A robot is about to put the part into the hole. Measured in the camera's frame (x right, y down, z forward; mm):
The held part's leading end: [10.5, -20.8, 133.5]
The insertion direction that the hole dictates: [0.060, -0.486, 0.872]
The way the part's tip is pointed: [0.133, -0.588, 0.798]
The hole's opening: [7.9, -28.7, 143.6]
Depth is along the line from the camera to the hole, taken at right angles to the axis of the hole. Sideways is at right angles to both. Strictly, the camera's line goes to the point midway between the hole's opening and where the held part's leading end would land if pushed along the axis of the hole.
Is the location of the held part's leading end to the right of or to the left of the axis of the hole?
right

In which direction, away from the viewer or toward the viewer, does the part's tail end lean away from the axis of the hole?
away

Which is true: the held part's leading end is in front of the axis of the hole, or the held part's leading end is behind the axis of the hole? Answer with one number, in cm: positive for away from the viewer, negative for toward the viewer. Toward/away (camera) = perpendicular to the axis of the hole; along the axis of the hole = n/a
+0.21

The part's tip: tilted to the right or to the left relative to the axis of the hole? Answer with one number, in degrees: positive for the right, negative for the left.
+4
